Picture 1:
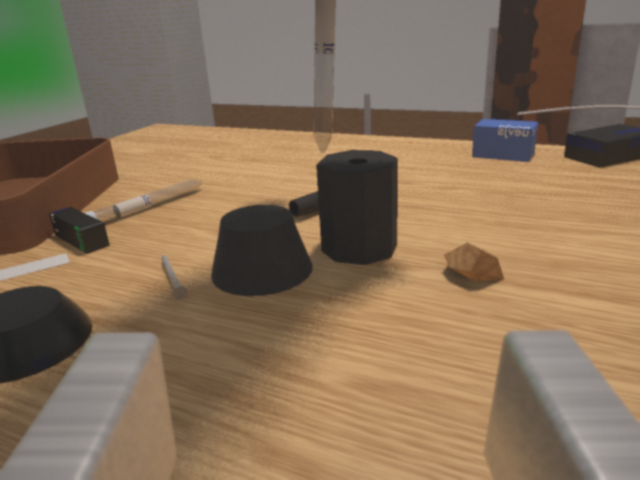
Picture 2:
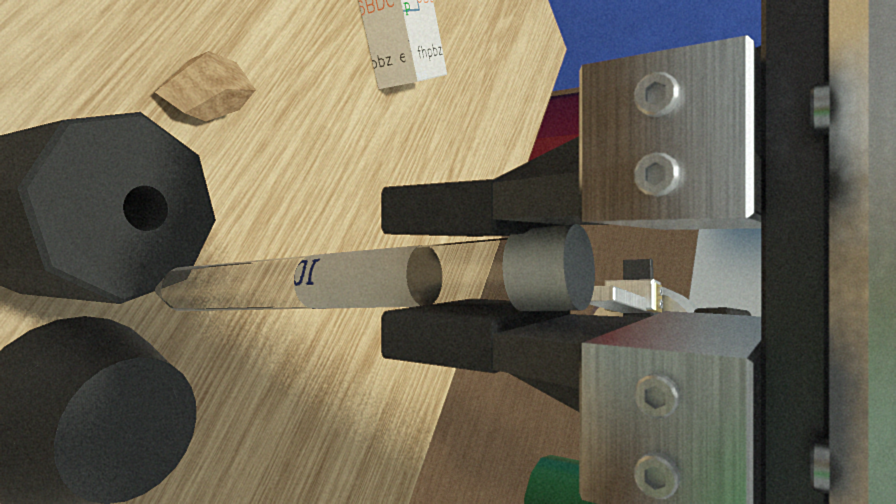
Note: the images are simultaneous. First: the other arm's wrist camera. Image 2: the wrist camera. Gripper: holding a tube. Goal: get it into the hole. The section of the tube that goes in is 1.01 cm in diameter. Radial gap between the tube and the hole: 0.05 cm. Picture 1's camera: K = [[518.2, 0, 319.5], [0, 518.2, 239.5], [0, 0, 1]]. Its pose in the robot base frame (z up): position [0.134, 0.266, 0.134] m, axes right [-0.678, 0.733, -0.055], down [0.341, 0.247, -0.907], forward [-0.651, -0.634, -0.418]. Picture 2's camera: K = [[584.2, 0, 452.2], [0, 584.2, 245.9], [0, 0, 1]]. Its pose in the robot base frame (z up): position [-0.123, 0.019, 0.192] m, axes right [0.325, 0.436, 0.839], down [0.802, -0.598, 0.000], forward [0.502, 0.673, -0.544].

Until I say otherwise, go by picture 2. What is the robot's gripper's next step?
Swing the tube's back end 4.1° down in the image, pivoting on its tip. Move the tube 19.7 mm up in the image. Then push it straight in.
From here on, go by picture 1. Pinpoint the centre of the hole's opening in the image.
(358, 161)
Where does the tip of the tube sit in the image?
(322, 152)
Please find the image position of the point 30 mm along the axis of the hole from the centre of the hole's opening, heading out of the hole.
(356, 106)
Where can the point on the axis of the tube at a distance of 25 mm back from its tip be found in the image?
(323, 106)
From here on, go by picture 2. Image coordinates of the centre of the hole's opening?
(146, 208)
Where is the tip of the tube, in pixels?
(159, 290)
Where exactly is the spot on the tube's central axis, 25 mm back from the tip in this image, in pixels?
(226, 286)
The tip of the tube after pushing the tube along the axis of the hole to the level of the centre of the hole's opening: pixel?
(144, 289)
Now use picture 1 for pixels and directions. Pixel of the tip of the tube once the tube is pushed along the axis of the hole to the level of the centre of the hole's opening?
(323, 164)
